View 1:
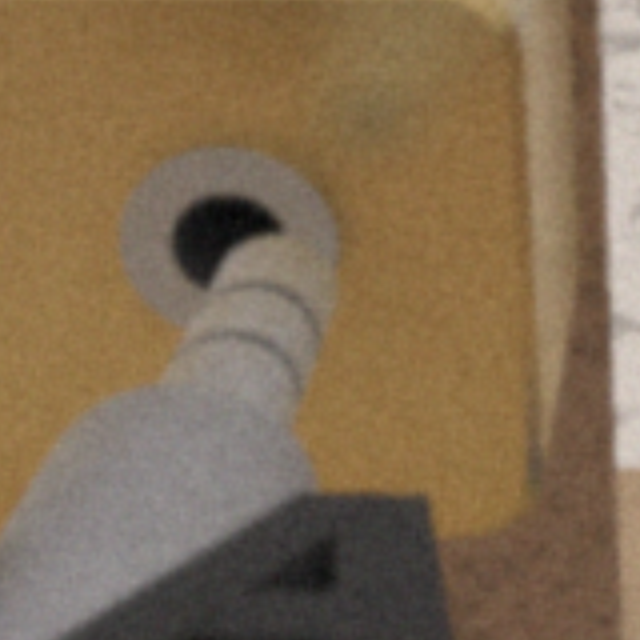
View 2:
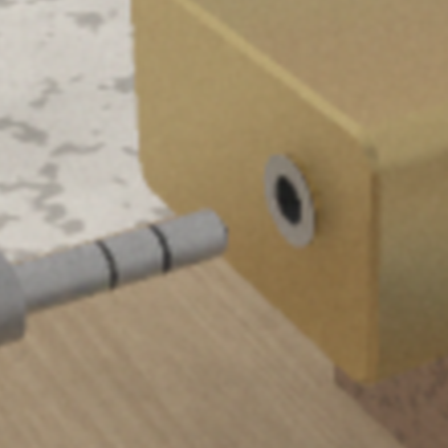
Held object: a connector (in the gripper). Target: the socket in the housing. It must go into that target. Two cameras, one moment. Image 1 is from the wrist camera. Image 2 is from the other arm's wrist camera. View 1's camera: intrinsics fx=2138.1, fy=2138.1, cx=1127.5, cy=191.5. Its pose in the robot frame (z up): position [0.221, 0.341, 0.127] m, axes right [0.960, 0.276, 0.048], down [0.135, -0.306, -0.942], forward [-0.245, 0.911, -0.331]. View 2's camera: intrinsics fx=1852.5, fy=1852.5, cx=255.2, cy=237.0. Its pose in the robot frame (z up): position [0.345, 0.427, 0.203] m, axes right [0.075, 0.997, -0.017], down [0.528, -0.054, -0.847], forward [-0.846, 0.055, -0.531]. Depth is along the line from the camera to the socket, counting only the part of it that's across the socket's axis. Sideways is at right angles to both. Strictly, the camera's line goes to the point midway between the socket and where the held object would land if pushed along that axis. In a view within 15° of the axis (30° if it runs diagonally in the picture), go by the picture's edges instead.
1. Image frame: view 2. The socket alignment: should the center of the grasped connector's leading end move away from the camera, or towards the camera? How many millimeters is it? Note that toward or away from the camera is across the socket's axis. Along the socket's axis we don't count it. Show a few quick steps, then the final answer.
View 2: leading end at [219, 231], socket at [288, 200]
View 1: leading end at [280, 284], socket at [229, 245]
Let g be the gap along the axis, d the offset away from view 2's camera, and s the offset downward in view 2
s ≈ 1.0 mm
In view 2 it looks 9.5 mm out along the axis: 0.9 g + 0.44 d = 9.5
In view 1 it looks 0.7 mm out along the axis: 0.41 g + 0.84 d + 0.36 s = 0.7
Solving: g = 13.6 mm, d = -6.2 mm
Answer: away, 6.2 mm
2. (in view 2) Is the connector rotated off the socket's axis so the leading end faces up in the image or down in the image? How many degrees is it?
down, 1 degree
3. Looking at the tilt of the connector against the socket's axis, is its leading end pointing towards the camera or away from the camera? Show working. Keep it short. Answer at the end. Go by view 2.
Leading end at [219, 231]
20 mm back along its center line: [79, 272]
If it were straight, that would be at [75, 277]
The difference has a component of 4.1 px towards the camera
At about 2.74 px/mm, that's 4.1 / 2.74 = 1.5 mm
Its tail end leans asin(1.5 / 20) = 4° that way, so its leading end points away from the camera
Answer: away
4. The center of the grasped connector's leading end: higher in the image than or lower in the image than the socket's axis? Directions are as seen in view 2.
lower
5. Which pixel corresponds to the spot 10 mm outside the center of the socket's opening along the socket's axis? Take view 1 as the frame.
[192, 307]
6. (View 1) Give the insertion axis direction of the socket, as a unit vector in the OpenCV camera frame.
[-0.17, -0.33, 0.93]
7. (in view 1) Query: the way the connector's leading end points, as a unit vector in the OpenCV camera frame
[-0.23, -0.28, 0.93]
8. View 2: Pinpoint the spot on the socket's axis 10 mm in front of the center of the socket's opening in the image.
[222, 221]
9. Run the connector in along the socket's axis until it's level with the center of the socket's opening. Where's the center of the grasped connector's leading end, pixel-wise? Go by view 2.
[311, 201]
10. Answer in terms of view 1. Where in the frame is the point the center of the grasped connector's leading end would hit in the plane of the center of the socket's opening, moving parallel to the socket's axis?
[323, 202]
